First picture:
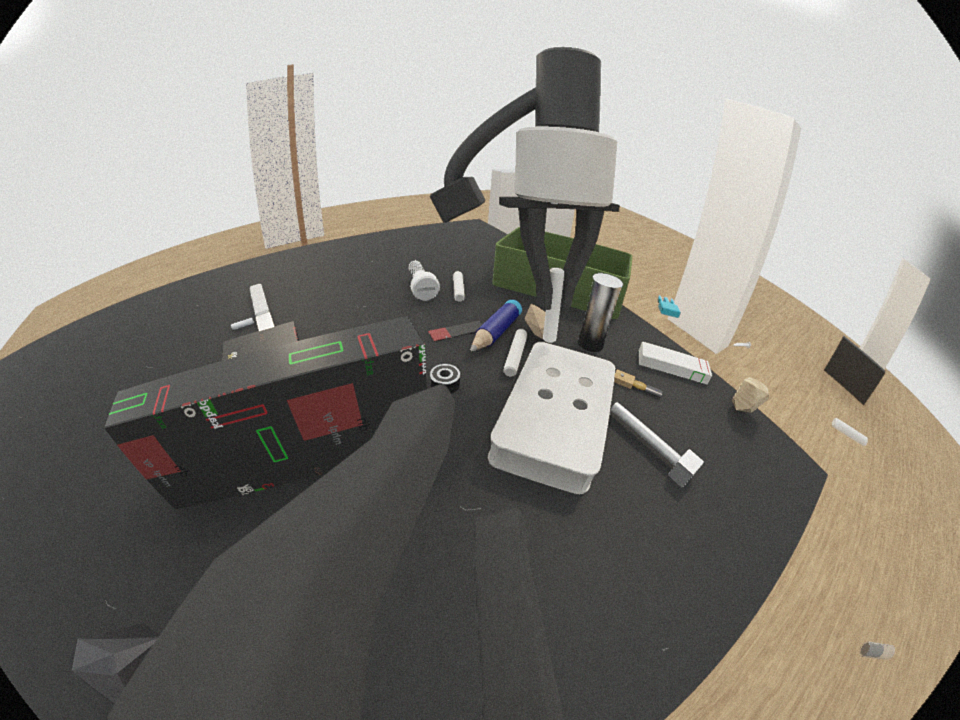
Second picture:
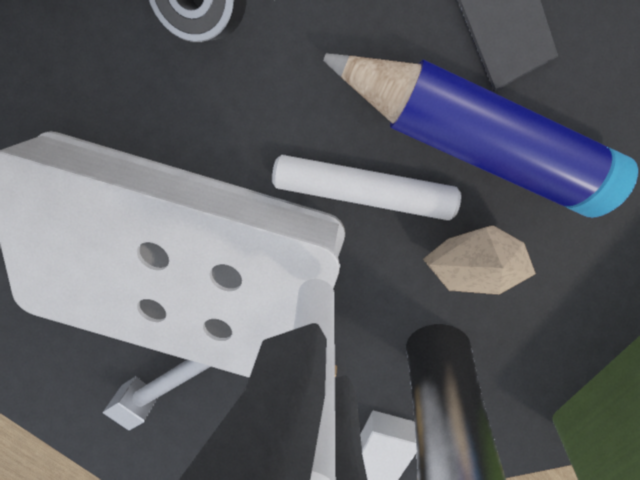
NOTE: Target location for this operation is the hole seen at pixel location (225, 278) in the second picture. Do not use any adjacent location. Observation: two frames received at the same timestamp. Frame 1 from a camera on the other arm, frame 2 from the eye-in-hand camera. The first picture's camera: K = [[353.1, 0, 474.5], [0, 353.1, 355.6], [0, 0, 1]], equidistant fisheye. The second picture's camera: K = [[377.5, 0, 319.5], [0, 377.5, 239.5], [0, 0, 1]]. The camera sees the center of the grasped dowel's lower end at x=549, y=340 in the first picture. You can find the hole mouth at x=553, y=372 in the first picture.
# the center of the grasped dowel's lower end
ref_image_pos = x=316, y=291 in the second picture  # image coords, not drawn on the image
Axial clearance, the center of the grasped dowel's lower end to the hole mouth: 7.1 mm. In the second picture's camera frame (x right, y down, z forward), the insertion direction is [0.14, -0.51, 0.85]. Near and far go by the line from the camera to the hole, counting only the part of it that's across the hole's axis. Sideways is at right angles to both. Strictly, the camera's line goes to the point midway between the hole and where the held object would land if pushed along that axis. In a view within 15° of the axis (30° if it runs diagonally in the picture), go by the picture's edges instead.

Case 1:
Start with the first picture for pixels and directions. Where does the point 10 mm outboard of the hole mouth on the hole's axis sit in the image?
x=555, y=362
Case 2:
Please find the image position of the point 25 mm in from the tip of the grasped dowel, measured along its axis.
x=552, y=311
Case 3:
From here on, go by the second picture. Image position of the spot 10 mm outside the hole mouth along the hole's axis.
x=214, y=296
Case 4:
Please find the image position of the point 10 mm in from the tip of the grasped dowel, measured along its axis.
x=314, y=311
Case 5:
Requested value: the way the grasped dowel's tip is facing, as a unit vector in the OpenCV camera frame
[0.03, -0.46, 0.89]
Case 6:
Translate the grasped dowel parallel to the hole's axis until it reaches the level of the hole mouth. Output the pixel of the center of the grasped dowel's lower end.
x=319, y=277
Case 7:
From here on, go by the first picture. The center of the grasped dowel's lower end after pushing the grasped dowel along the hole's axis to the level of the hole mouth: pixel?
x=547, y=347
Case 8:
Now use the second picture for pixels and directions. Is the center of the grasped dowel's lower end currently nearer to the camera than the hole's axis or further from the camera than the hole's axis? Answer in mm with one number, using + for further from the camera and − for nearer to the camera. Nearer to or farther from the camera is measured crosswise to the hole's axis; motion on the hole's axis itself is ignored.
-15
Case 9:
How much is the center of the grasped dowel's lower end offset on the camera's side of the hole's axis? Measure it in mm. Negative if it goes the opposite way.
15
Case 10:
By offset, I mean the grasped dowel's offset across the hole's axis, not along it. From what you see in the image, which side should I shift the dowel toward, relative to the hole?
The left
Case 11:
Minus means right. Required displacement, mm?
28 mm
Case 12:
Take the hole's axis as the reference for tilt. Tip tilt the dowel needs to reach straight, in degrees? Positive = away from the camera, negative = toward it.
-6°
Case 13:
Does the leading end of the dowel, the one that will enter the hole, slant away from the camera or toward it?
away
